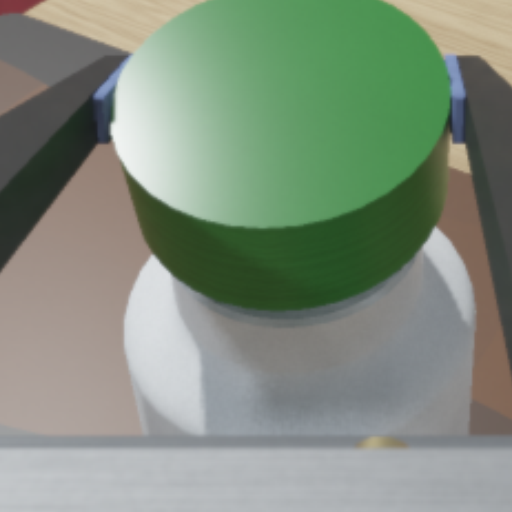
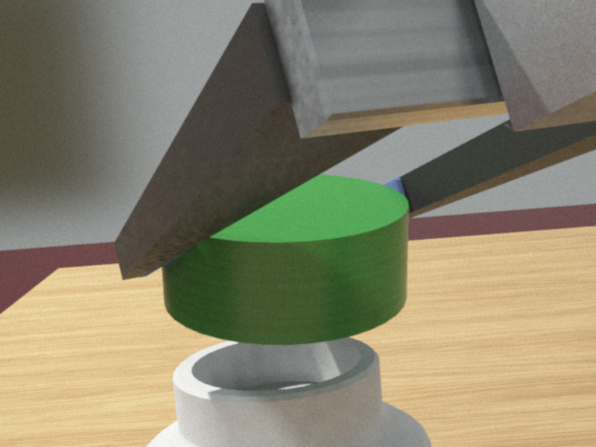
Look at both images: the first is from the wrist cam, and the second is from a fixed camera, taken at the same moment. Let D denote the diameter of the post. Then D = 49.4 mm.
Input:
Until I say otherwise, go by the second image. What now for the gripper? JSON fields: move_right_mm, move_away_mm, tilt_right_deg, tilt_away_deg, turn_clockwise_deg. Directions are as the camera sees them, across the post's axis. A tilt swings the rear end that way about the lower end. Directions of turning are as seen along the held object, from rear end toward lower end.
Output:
{"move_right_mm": -3.6, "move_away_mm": 4.6, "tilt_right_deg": -3, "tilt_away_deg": 8, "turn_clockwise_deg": 0}
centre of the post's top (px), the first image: (295, 222)
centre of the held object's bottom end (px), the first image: (292, 175)
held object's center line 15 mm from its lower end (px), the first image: (285, 118)
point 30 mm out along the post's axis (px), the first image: (286, 99)
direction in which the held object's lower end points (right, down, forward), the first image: [0.02, 0.75, 0.66]
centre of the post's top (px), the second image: (275, 361)
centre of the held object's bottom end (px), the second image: (285, 294)
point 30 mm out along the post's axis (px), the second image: (265, 238)
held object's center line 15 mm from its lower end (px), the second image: (284, 233)
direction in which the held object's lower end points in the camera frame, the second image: [0.02, 0.96, 0.29]
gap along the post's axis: 17 mm
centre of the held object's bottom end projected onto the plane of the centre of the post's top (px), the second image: (291, 365)
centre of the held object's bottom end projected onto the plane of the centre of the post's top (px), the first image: (297, 244)
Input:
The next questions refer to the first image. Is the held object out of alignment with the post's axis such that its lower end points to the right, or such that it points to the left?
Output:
right
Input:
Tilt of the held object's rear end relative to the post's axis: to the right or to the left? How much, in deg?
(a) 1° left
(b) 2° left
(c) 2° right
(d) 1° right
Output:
b
